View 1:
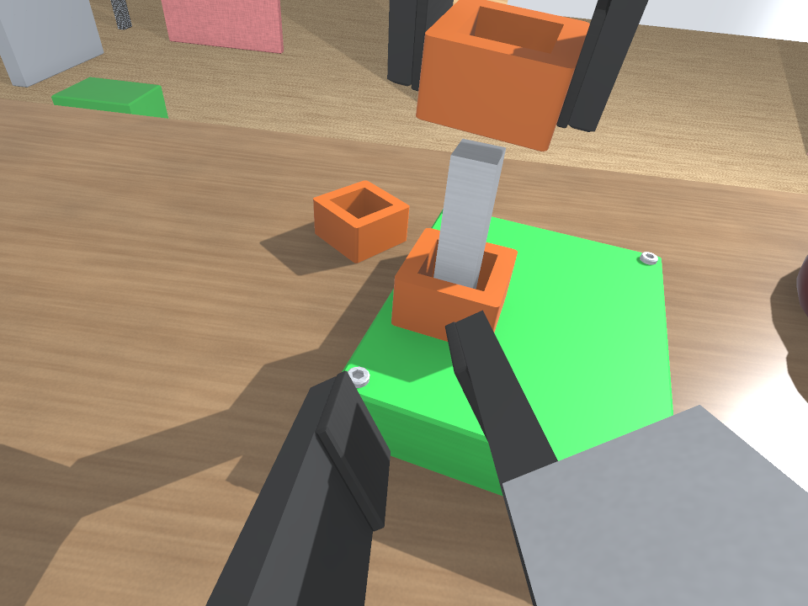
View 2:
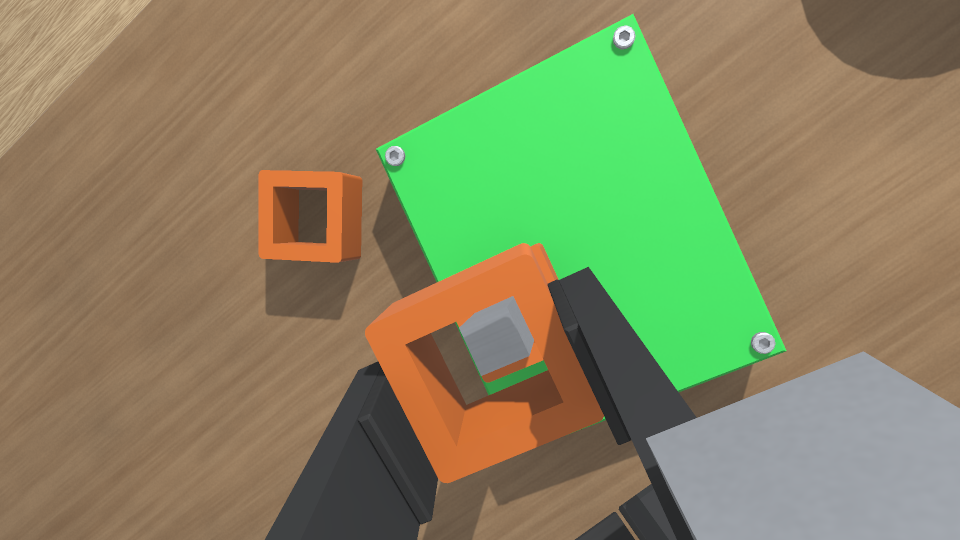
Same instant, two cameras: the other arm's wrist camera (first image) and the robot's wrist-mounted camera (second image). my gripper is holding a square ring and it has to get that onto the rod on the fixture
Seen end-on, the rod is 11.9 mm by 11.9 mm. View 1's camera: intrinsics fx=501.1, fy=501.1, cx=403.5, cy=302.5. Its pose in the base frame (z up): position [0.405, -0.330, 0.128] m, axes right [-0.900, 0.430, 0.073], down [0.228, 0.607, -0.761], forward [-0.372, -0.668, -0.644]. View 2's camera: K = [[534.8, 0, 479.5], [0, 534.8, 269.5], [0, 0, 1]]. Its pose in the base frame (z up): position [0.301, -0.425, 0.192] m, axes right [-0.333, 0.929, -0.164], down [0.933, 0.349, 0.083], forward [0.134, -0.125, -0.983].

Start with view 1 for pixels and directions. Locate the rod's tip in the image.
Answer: (479, 151)
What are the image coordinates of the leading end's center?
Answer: (494, 107)
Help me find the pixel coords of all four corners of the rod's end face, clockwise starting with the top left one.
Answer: (462, 138), (506, 147), (497, 165), (450, 155)
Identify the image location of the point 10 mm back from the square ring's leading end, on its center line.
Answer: (503, 65)
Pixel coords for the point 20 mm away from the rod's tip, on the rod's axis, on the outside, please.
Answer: (493, 68)
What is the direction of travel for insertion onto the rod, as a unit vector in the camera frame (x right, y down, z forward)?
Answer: [-0.07, 0.76, 0.64]
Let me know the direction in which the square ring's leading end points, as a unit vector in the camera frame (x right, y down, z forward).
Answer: [-0.09, 0.68, 0.73]
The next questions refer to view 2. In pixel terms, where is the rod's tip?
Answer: (493, 341)
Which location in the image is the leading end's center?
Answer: (489, 342)
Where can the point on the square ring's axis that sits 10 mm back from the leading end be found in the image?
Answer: (486, 358)
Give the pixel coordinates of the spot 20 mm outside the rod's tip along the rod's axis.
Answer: (478, 365)
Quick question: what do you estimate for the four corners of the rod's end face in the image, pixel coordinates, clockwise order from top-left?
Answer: (458, 327), (506, 306), (529, 355), (481, 376)
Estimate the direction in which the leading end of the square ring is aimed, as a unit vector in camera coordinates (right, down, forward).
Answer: [0.07, -0.15, 0.99]
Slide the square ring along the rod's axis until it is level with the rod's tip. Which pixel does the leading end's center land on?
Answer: (496, 332)
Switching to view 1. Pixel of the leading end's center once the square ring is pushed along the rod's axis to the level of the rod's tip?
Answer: (486, 149)
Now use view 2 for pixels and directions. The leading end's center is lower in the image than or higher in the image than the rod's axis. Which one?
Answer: higher
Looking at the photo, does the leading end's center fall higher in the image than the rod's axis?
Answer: yes
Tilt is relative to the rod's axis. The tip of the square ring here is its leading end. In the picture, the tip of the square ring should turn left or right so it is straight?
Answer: right
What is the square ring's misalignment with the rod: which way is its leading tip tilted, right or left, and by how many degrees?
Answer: Left, 5 degrees
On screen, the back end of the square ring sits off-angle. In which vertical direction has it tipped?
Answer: Down
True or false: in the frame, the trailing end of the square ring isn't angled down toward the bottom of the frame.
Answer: False
